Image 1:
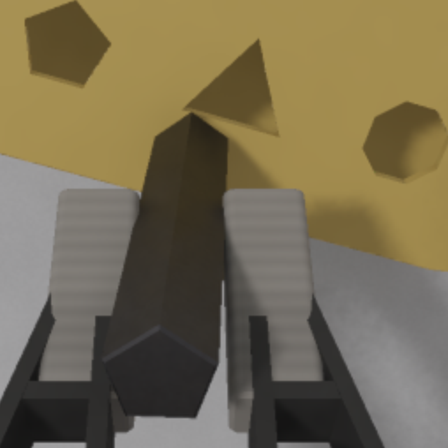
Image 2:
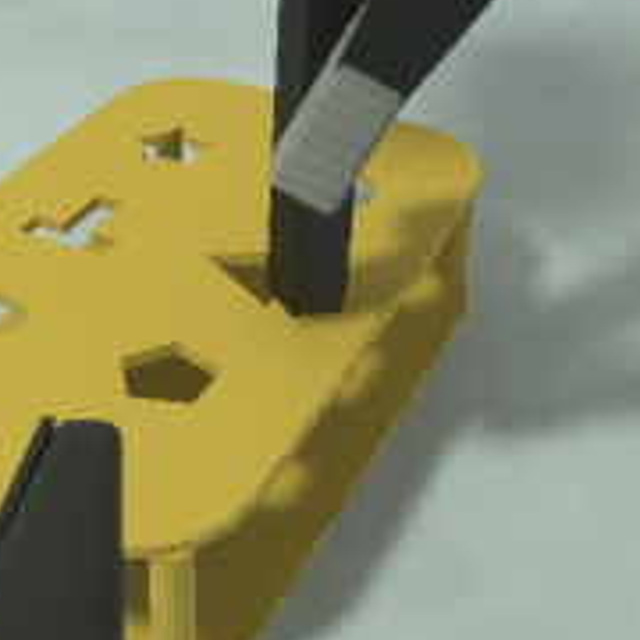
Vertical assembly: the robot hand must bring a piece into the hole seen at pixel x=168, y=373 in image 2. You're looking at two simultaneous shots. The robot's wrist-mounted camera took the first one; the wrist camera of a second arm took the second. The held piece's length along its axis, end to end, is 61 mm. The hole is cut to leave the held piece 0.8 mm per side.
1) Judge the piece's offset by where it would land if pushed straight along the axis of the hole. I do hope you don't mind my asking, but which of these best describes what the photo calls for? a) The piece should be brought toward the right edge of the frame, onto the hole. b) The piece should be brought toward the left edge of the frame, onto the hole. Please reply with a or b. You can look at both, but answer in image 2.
b
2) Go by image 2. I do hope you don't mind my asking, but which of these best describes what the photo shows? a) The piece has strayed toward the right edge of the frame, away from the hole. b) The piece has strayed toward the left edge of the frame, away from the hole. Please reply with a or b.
a
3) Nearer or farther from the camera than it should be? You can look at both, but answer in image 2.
farther
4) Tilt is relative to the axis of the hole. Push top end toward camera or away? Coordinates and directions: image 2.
away
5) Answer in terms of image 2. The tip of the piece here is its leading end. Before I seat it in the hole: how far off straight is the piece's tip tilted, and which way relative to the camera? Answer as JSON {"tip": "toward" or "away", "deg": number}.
{"tip": "away", "deg": 3}
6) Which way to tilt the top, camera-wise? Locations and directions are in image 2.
Away from the camera.
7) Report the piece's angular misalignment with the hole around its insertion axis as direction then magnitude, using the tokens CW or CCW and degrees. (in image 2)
CCW 16
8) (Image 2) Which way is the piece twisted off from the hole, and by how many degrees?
Counterclockwise, 16°
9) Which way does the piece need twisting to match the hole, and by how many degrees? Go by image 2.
Clockwise, 16°
